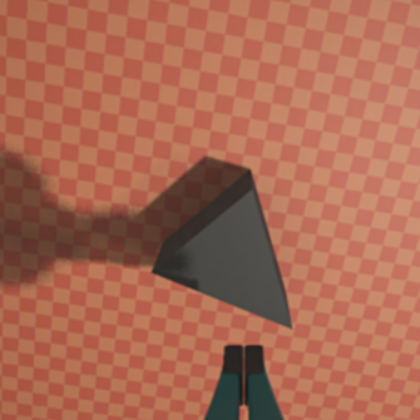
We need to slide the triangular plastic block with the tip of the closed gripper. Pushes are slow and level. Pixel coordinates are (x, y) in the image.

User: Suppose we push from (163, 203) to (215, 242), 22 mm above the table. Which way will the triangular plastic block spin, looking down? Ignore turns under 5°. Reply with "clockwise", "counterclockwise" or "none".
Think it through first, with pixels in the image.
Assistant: In the image, it goes mostly right.
The center of mass is at (233, 250). Projected to the push's height, it's at (232, 254).
The push's line passes through the center of mass.
Pushing right, through the center of mass, slides it with almost no turn.
Answer: none
